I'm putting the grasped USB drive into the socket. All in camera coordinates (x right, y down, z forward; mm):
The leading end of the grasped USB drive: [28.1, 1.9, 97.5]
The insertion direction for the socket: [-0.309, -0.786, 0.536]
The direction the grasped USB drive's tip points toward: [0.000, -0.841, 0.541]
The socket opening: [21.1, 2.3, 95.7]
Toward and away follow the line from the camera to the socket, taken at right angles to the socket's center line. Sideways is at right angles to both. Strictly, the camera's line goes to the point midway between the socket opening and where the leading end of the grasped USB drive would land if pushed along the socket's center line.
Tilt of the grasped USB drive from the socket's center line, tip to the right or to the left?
right
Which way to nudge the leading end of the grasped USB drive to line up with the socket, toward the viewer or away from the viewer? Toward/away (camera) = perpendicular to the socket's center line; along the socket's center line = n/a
toward
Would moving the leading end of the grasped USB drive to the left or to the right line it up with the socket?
left
